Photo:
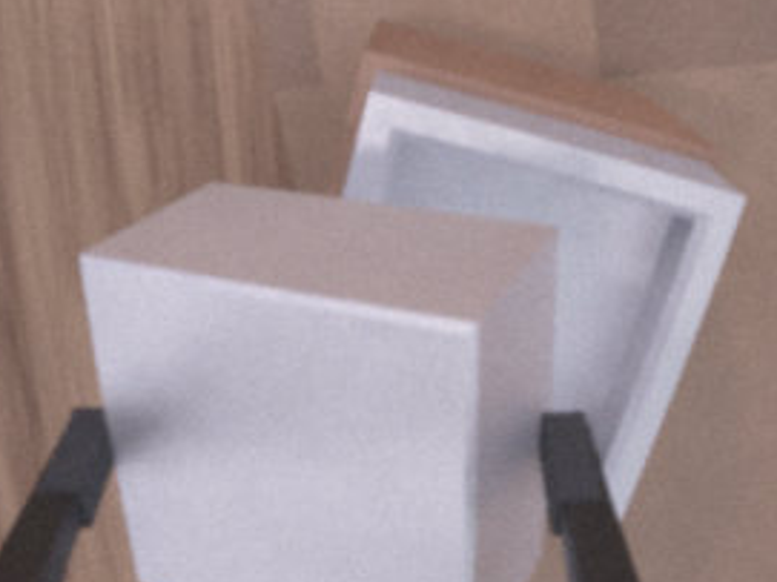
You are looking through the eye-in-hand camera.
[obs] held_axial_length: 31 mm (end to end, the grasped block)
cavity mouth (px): (507, 325)
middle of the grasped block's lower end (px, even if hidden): (380, 369)
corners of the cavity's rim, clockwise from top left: (399, 140), (698, 223), (600, 485), (324, 421)
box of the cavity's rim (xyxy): [324, 140, 698, 485]
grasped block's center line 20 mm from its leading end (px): (314, 438)
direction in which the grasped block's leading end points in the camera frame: [0.40, -0.37, 0.84]
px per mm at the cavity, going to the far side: 5.3
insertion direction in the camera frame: [0.00, -0.33, 0.95]
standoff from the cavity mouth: 32.8 mm
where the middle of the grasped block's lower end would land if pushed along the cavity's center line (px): (386, 291)
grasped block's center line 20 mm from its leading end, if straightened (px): (375, 435)

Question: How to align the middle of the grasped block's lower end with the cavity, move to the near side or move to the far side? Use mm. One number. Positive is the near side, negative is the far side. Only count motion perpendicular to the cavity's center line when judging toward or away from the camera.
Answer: -8.3

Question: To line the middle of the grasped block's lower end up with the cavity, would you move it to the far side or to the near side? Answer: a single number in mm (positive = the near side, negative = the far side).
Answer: -8.3

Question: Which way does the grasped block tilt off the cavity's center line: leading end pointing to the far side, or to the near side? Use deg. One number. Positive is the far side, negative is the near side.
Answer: -2

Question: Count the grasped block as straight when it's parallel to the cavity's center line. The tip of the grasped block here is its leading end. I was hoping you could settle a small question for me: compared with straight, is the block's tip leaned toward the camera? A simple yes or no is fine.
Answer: Yes

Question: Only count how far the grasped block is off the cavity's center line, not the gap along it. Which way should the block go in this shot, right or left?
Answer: It should go right.

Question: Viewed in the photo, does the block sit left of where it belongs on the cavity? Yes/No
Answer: Yes

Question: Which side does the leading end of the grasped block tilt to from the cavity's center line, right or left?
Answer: right

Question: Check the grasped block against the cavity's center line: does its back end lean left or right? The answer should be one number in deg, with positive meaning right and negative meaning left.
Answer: -24

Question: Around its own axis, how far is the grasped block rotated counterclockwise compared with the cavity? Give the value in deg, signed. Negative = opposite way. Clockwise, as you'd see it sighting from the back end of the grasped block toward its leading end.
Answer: 15
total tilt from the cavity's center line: 24 degrees
